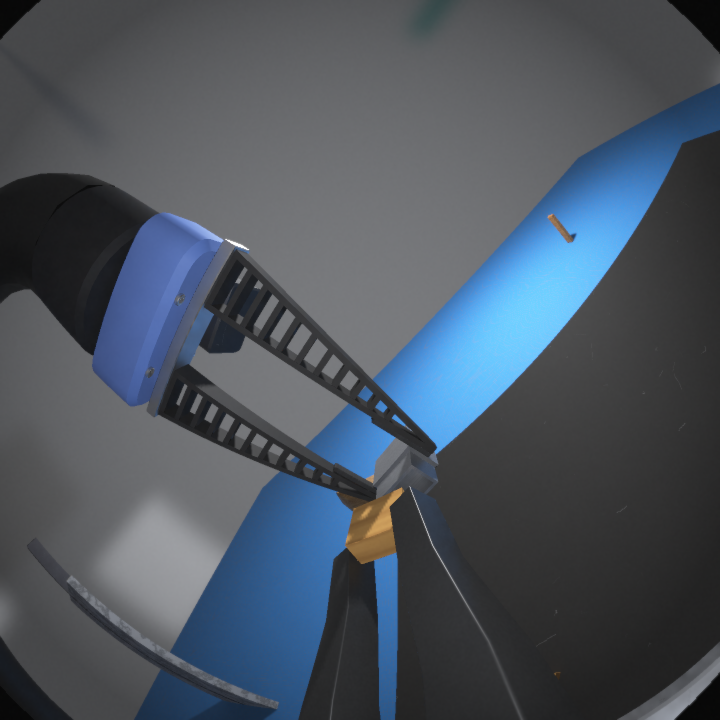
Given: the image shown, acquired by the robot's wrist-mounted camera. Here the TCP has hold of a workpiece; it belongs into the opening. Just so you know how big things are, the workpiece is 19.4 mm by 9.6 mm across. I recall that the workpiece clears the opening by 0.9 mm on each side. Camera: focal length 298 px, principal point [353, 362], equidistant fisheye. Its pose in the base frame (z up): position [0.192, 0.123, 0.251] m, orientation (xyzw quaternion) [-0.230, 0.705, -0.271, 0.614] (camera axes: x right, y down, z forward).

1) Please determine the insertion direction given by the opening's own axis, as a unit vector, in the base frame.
[0.95, -0.30, -0.08]
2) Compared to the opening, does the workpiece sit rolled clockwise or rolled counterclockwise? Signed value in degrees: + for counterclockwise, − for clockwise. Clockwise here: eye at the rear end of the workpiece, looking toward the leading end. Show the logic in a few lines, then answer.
Across its leading end, its midline runs from [360, 517] to [408, 496]
Matched to the opening, that would run from [367, 523] to [401, 490]
So it's rolled about 23° clockwise
Final answer: -23
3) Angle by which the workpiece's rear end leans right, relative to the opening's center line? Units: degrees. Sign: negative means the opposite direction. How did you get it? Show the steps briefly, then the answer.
Leading end at [384, 507]
20 mm back along its center line: [380, 545]
If it were straight, that would be at [381, 545]
The difference has a component of 0.8 px left
At about 3.37 px/mm, that's 0.8 / 3.37 = 0.2 mm
Its rear end leans asin(0.2 / 20) = 1° that way, so its leading end points right
Final answer: -1
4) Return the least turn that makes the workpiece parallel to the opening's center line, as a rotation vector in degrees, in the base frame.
[0, -1, 0]
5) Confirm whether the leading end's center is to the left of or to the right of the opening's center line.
Left
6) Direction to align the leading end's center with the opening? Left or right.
Right
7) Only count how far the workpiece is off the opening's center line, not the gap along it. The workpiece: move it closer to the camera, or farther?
Farther
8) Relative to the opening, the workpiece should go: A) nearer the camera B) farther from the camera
B
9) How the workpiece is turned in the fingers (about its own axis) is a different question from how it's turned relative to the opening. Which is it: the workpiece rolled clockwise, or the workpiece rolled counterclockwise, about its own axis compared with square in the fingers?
Clockwise
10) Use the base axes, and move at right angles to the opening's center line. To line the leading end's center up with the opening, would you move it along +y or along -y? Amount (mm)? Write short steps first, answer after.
Move right ≈ 8.6 mm, along [-0.27, -0.67, -0.69]
Move to the far side ≈ 6.3 mm, along [0.15, 0.68, -0.72]
y: 8.6 × -0.67 + 6.3 × 0.68 = -1.5 mm
Final answer: 1.5 mm -y
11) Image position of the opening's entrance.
[406, 493]
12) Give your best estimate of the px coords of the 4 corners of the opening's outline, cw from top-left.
[411, 468], [433, 482], [401, 515], [380, 502]
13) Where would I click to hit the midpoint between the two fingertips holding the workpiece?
[381, 533]
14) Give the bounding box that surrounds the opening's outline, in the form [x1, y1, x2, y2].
[380, 468, 433, 515]
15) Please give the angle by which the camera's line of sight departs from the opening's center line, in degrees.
34
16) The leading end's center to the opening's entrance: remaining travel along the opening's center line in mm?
18.3 mm
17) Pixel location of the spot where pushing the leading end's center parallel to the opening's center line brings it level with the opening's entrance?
[385, 481]
